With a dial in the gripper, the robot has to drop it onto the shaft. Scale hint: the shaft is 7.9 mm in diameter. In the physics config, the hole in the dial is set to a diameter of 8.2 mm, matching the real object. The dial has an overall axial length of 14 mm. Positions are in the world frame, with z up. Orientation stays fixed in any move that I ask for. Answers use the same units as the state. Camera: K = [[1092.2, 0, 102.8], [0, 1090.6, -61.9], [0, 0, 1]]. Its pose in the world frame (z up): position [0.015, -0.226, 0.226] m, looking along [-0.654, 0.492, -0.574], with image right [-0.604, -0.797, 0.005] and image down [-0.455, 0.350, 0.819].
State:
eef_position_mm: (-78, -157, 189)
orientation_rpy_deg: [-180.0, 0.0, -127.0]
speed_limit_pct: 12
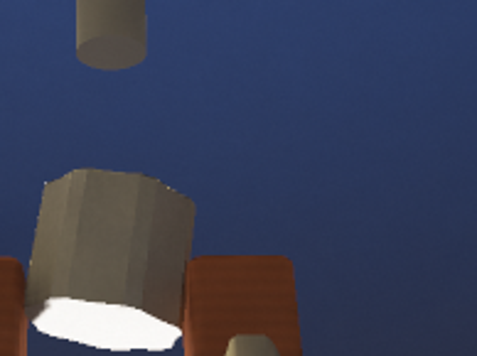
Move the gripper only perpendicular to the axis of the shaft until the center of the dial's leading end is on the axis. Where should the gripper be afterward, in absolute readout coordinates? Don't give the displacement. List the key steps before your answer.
Now at (-78, -157, 189)
Move by (8, -5, 0)
x: -78 + 8 = -70
y: -157 - 5 = -162
z: 189 + 0 = 189
=> (-70, -162, 189)
